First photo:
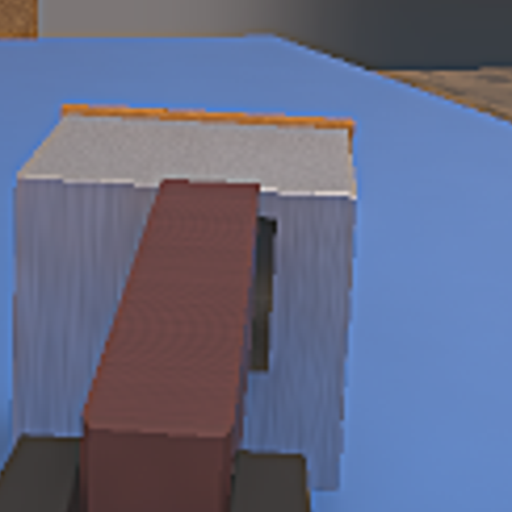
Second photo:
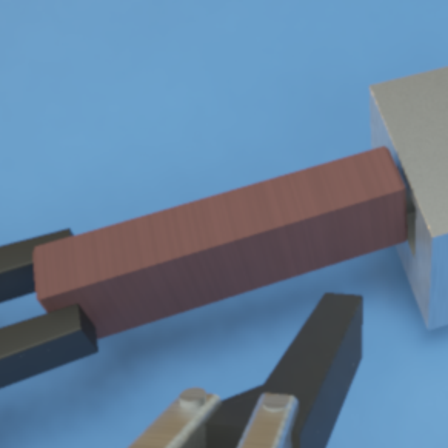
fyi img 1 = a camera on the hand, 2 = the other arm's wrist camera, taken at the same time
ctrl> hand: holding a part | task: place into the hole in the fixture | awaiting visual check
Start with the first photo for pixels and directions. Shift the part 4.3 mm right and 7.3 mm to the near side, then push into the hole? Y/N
No. That move goes the wrong way. Swing the part's tail end 2° to the near side, pivoting on its tip. Move the part 4.3 mm right and 7.3 mm to the far side. Then guide it straight in.

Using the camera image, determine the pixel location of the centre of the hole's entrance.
x=222, y=293

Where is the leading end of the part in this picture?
x=207, y=256

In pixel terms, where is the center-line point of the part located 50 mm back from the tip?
x=188, y=352

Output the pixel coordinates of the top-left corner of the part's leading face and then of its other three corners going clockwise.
x=168, y=183, x=253, y=188, x=246, y=328, x=163, y=322

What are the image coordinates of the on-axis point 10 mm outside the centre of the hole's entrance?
x=220, y=309

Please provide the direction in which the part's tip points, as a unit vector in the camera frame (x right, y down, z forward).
[0.11, -0.23, 0.97]

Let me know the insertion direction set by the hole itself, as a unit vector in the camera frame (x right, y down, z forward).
[0.11, -0.19, 0.98]

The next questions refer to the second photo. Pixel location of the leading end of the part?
x=399, y=193

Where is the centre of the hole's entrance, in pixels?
x=406, y=213

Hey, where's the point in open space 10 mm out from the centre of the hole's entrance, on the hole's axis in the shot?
x=378, y=221

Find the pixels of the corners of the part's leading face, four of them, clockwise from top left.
x=389, y=149, x=405, y=187, x=408, y=235, x=393, y=199

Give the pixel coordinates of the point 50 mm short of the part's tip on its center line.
x=251, y=238

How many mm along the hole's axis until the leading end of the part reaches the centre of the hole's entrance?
1.5 mm

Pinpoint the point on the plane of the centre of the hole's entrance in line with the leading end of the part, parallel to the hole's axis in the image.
x=403, y=192

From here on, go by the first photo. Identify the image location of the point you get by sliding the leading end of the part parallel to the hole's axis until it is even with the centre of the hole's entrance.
x=208, y=254

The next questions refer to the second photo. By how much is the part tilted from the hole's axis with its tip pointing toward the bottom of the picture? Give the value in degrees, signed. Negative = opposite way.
-1

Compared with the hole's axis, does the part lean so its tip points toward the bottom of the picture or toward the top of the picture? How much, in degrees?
Up, 1°
